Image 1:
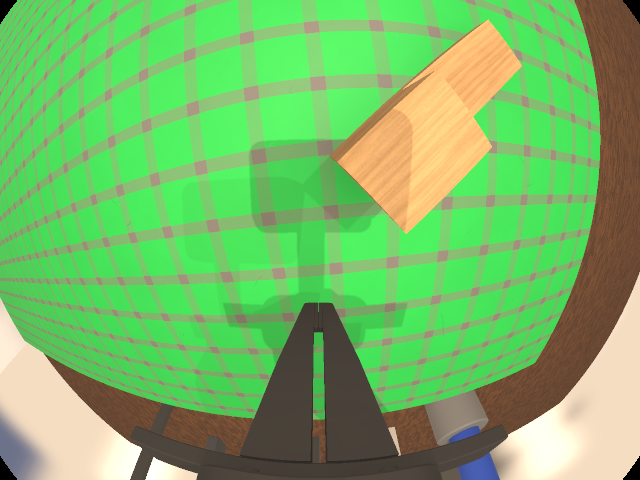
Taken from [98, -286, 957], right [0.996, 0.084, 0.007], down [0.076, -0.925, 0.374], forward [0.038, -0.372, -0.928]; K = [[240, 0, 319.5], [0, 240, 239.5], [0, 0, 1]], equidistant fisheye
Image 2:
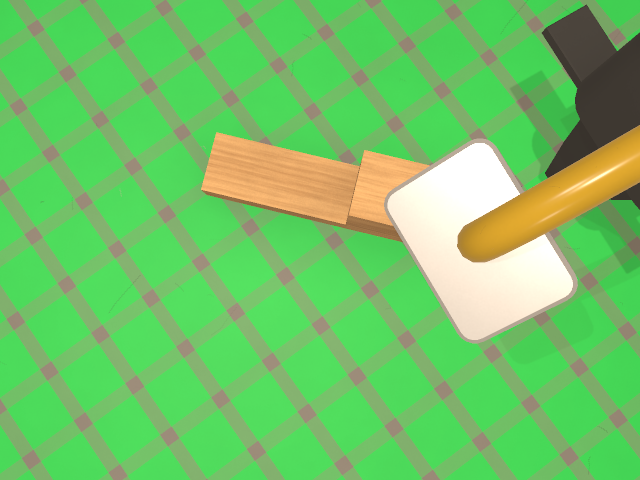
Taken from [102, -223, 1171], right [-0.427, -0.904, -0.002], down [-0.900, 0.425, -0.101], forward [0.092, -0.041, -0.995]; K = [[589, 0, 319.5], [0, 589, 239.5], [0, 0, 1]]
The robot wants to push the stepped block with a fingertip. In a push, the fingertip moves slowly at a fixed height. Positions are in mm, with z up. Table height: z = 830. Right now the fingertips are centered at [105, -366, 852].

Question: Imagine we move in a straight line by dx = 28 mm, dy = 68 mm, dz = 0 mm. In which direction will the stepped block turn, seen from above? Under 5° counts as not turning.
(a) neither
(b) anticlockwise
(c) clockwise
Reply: a
